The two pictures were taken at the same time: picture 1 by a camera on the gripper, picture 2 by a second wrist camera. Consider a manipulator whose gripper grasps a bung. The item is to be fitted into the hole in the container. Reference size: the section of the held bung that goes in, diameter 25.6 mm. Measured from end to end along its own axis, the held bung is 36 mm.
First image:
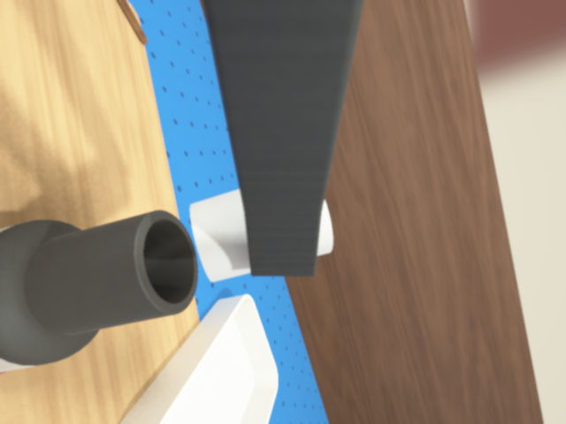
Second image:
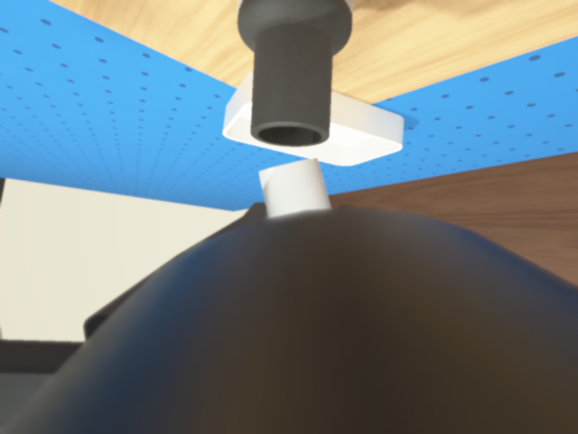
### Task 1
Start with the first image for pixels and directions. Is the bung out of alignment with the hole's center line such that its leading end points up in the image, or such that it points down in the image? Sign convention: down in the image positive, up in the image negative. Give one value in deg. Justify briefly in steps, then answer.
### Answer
Leading end at (202, 242)
10 mm back along its center line: (235, 233)
If it were straight, that would be at (233, 235)
The difference has a component of 1.5 px up in the image
At about 3.37 px/mm, that's 1.5 / 3.37 = 0.4 mm
Its back end leans asin(0.4 / 10) = 2° that way, so its leading end points down in the image
Answer: 2
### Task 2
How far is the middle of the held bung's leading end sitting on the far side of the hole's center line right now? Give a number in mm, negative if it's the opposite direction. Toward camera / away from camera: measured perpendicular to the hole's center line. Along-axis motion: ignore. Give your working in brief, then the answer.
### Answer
The first image: leading end at (202, 242), hole at (172, 260)
The second image: leading end at (288, 165), hole at (289, 136)
Let g be the gap along the axis, d the offset away from the first image's camera, and s the offset downward in the first image
s ≈ -3.0 mm
In the first image it looks 9.3 mm out along the axis: 0.85 g + 0.53 d + 0.01 s = 9.3
In the second image it looks -0.2 mm across the axis (right is positive): 0.79 d - 0.61 s = -0.2
Solving: g = 12.6 mm, d = -2.6 mm
Answer: -2.6
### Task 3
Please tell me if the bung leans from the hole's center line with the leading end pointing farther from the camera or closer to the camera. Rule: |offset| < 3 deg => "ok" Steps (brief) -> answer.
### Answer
Leading end at (202, 242)
10 mm back along its center line: (235, 233)
If it were straight, that would be at (233, 235)
The difference has a component of 3.7 px farther from the camera
At about 1.2 px/mm, that's 3.7 / 1.2 = 3.1 mm
Its back end leans asin(3.1 / 10) = 18° that way, so its leading end points closer to the camera
Answer: closer
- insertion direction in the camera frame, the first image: [-0.95, 0.24, 0.19]
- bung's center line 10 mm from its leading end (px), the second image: (293, 189)
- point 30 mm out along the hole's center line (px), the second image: (286, 209)
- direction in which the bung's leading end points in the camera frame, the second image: [-0.23, -0.97, -0.12]
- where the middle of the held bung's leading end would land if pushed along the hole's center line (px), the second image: (289, 133)
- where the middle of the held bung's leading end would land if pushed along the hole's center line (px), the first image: (165, 251)
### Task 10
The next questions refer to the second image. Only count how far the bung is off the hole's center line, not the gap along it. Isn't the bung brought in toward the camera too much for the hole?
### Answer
Yes
